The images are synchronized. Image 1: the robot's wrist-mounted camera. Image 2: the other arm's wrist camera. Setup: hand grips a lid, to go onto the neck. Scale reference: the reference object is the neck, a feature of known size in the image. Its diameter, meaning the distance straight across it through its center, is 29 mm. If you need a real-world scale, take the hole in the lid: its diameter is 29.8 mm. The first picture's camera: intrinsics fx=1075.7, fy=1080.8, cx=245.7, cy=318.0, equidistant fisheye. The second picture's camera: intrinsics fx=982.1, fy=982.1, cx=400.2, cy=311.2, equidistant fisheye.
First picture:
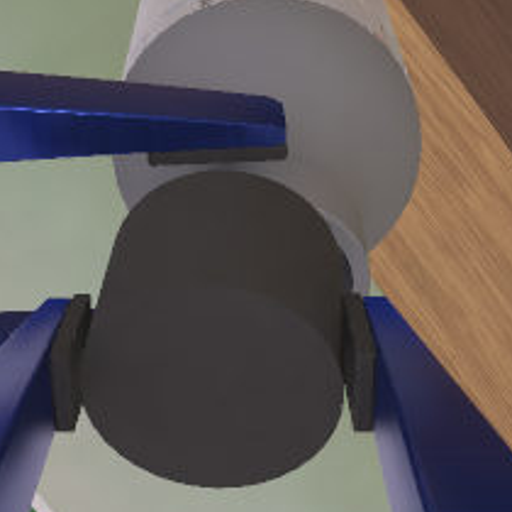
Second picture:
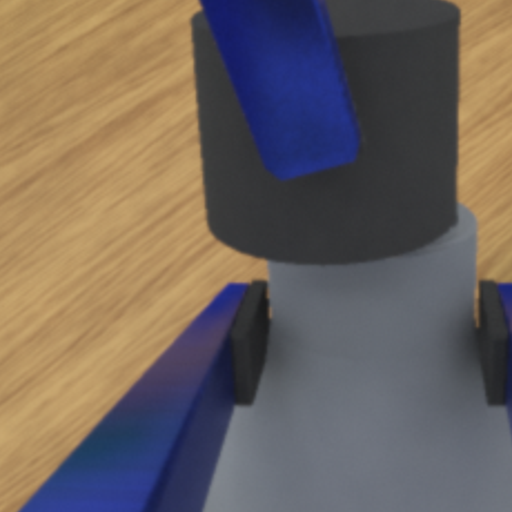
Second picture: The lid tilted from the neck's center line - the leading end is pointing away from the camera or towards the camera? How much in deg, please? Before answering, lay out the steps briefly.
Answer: If it were straight, the lid would be seen about 71° from end-on
It's seen about 68° from end-on
Its back end leans 71 - 68 = 3° towards the camera, so its leading end points away from the camera
Final answer: 3 degrees away
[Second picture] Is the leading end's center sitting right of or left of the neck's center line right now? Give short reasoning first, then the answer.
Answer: Leading end at [331, 213], neck at [371, 216]
Gap along the axis ≈ 2.7 mm
Pushed straight on, it lands at [332, 232]
Its miss has a component of 39.7 px left
Scale that way ≈ 7.51 px/mm
Offset = 39.7 / 7.51 = 5.3 mm
Final answer: left
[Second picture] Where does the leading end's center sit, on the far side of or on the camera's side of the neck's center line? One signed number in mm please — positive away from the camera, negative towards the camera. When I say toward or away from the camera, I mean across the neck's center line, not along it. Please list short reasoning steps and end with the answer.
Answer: The second picture: leading end at [331, 213], neck at [371, 216]
The first picture: leading end at [226, 270], neck at [271, 286]
Let g be the gap along the axis, d the offset away from the second picture's camera, and s the offset to the right in the second picture
s ≈ -5.3 mm
In the second picture it looks 0.5 mm out along the axis: 0.95 g + 0.32 d + 0.01 s = 0.5
In the first picture it looks -6.3 mm across the axis (right is positive): 1.0 d + 0.04 s = -6.3
Solving: g = 2.6 mm, d = -6.1 mm
Final answer: -6.1
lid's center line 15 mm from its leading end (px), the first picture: [217, 335]
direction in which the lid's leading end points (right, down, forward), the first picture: [0.06, -0.60, 0.80]
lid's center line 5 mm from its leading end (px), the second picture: [330, 176]
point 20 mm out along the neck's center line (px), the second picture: [370, 71]
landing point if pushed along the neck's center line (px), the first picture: [226, 259]
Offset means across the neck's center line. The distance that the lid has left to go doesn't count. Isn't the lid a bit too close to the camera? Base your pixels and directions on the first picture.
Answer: Yes
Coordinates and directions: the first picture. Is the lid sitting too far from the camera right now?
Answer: No
